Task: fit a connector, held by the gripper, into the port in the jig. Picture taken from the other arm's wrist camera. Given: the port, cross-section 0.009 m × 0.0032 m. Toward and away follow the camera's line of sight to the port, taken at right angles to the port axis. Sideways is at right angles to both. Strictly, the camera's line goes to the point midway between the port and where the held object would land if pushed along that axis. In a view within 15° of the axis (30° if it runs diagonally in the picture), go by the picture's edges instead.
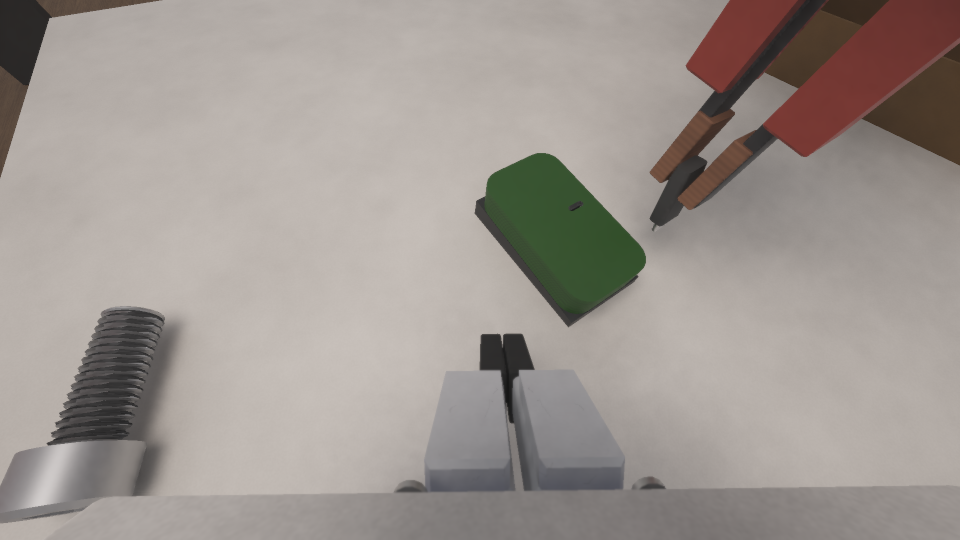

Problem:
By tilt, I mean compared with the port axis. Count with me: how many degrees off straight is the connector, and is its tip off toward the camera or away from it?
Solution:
3 degrees, toward the camera.

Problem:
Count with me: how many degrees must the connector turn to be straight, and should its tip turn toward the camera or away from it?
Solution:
3 degrees, away from the camera.

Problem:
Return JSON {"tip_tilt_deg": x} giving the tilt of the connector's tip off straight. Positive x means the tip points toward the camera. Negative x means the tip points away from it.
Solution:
{"tip_tilt_deg": 3}

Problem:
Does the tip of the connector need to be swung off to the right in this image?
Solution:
No.

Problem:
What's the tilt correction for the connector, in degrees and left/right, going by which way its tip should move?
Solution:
11° left

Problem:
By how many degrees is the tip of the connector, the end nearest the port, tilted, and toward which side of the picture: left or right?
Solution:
11° to the right

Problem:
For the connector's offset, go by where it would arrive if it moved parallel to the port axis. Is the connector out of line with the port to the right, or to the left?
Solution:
right

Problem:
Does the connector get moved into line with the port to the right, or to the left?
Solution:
left
